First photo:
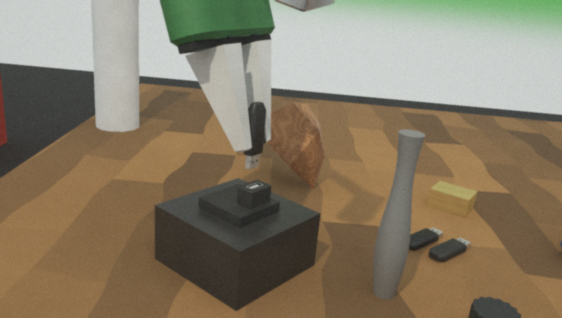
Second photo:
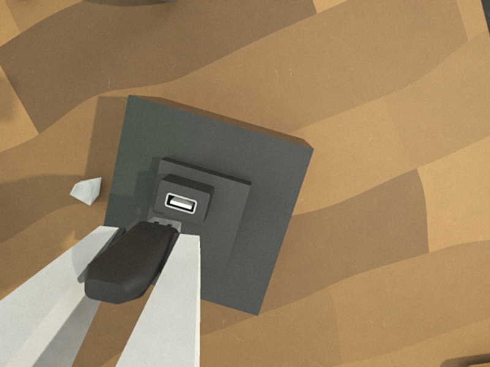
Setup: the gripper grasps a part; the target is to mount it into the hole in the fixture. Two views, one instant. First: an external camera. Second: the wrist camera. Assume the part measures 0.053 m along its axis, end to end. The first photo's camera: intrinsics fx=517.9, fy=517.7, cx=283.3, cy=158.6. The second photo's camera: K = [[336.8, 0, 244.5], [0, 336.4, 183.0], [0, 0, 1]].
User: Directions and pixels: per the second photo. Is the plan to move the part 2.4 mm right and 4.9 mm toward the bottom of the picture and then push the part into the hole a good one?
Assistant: Not yet. That move goes the wrong way. Roll the part 5.7 degrees clockwise, as seen from its back end. Shift the part 2.4 mm right and 4.9 mm toward the top of the picture. Then guide it straight in.
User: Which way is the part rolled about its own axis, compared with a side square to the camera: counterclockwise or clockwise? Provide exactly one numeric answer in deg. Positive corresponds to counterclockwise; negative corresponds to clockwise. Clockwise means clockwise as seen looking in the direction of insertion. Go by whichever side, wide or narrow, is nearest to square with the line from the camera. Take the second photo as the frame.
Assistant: +32.3
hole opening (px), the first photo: [254, 185]
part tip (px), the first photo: [252, 167]
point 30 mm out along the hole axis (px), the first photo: [257, 150]
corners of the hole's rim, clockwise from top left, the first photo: [246, 186], [257, 182], [262, 184], [251, 188]
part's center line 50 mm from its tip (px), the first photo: [257, 106]
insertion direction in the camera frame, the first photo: [-0.09, 0.94, 0.34]
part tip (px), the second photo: [166, 224]
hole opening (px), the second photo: [180, 203]
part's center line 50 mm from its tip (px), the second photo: [110, 286]
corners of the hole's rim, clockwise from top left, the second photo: [168, 194], [195, 202], [193, 212], [166, 204]
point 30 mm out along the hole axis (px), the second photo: [159, 226]
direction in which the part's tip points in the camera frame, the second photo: [0.08, -0.22, 0.97]
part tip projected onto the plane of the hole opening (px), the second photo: [175, 213]
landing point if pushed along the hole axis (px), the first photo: [250, 183]
